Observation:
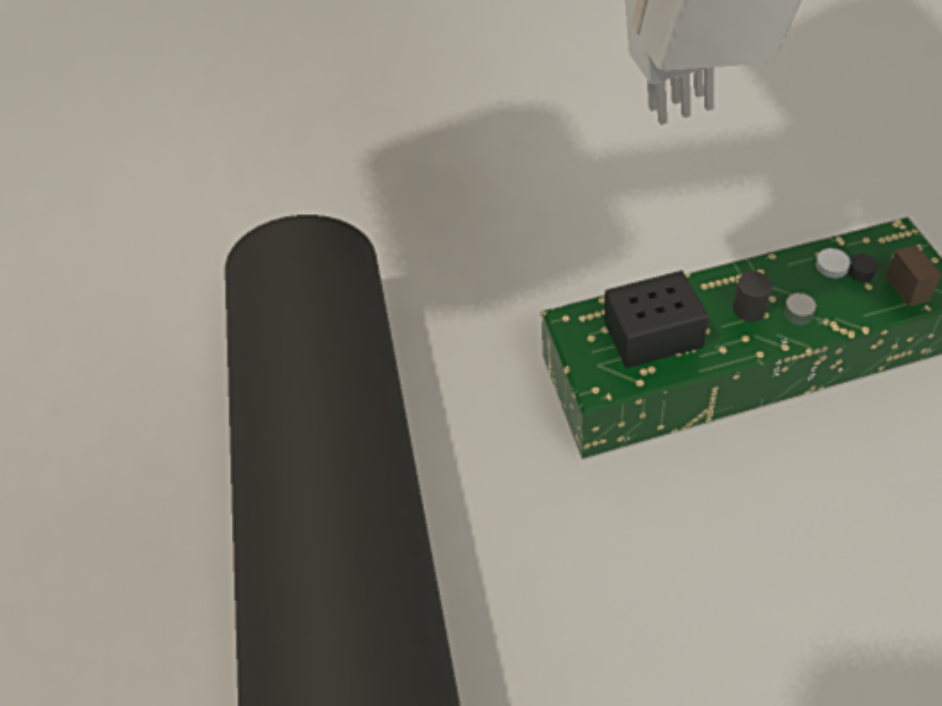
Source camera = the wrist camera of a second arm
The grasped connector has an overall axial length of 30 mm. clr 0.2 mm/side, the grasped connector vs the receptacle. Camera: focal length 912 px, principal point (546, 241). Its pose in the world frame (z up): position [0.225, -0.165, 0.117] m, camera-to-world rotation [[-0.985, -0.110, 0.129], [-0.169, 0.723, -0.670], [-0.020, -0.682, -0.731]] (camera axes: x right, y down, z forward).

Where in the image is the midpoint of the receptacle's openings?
(656, 301)

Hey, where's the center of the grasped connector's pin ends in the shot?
(681, 108)

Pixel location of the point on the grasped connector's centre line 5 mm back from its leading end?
(680, 79)

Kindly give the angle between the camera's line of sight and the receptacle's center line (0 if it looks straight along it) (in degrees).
40 deg

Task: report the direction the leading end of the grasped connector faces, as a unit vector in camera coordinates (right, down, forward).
[0.13, 0.70, 0.70]

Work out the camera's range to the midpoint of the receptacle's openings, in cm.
16.1 cm

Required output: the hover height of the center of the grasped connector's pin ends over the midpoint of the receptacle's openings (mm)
42 mm

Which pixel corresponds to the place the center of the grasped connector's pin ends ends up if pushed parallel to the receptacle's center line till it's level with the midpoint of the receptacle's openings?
(659, 299)

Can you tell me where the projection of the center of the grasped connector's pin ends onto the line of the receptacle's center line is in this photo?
(676, 110)

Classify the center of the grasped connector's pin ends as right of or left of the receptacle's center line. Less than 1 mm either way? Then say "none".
none

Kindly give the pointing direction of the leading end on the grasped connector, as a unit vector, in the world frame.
[-0.11, 0.02, -0.99]

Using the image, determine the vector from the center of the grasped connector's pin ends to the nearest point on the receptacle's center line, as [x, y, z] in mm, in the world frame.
[0.6, 0.6, 0.0]

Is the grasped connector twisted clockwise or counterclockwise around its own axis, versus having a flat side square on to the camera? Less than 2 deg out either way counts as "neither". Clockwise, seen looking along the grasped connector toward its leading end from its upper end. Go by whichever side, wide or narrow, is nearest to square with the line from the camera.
Counterclockwise

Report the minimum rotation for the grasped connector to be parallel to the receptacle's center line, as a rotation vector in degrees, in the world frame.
[-1, -6, 0]

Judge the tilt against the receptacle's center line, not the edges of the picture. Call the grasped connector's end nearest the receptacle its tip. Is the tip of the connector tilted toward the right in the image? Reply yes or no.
yes

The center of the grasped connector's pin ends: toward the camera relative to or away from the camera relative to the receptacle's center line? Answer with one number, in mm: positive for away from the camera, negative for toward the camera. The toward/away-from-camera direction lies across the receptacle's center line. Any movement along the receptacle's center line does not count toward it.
1
